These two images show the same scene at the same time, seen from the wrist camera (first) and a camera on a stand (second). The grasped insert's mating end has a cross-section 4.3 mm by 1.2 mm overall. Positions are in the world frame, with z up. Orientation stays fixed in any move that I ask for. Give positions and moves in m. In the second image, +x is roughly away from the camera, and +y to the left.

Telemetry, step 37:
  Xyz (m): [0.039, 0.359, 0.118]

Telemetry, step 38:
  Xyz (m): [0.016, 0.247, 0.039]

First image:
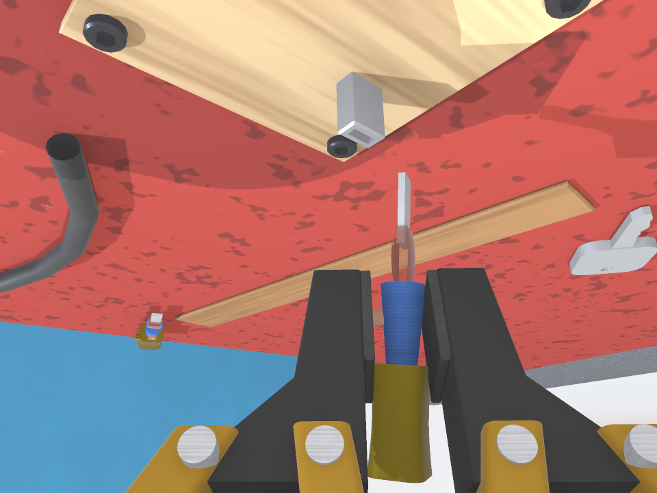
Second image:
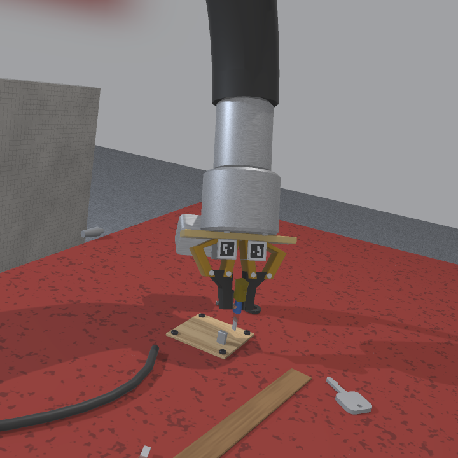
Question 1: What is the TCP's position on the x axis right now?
0.016 m

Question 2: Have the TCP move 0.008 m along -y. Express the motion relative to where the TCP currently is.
[0.000, -0.008, 0.000]
